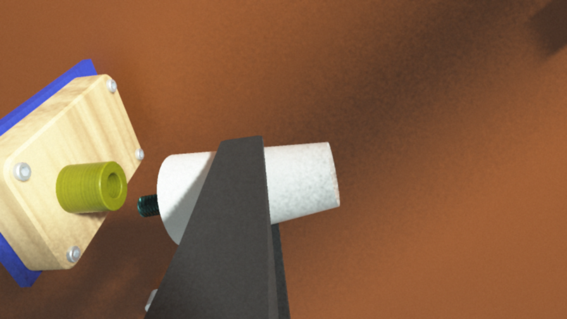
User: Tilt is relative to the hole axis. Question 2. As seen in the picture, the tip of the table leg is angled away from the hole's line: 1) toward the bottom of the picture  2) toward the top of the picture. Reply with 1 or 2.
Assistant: 1

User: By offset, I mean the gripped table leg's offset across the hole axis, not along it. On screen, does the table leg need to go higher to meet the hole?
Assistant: Yes

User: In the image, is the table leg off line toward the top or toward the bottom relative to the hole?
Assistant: Toward the bottom

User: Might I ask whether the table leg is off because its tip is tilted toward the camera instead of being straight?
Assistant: No

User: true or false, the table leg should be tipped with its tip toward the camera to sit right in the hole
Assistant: true

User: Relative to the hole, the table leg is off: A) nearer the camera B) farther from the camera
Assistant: B

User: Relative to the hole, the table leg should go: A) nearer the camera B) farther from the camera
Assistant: A
